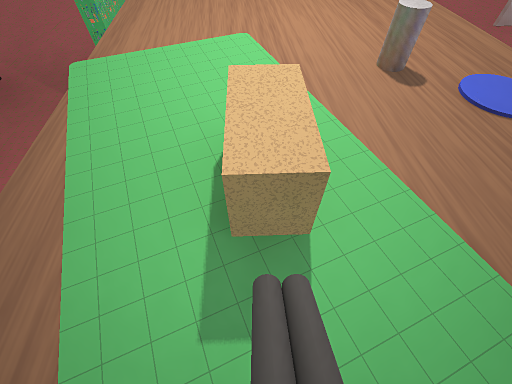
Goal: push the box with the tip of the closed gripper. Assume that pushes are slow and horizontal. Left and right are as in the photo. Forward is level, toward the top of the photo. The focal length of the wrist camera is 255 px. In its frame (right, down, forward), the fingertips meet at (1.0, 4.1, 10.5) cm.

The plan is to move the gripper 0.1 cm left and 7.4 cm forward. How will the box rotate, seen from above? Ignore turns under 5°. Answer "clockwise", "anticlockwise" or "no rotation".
no rotation

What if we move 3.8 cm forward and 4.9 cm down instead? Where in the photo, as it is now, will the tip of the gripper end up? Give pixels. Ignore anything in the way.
(271, 253)

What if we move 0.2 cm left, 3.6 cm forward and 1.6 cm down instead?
(270, 233)

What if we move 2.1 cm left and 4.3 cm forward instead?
(235, 205)
